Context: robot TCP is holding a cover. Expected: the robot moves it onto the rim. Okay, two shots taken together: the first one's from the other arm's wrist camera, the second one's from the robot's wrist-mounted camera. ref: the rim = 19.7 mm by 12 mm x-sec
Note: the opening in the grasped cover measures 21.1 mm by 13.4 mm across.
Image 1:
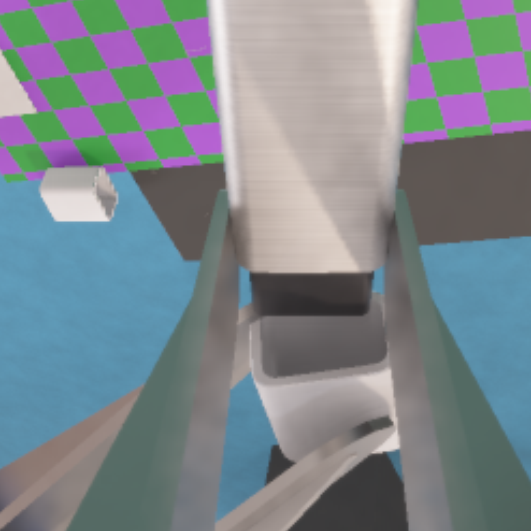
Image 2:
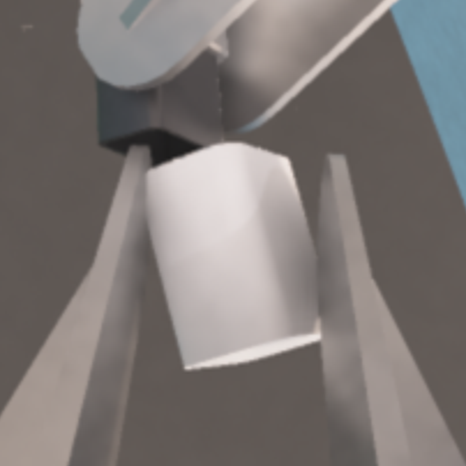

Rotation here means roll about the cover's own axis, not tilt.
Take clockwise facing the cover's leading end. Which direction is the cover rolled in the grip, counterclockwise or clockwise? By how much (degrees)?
clockwise, 26°
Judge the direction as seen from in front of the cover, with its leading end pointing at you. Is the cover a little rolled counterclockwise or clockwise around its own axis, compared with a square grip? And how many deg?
clockwise, 26°
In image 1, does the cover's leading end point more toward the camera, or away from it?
toward
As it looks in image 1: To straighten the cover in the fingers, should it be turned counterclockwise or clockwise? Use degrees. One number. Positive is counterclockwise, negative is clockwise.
26
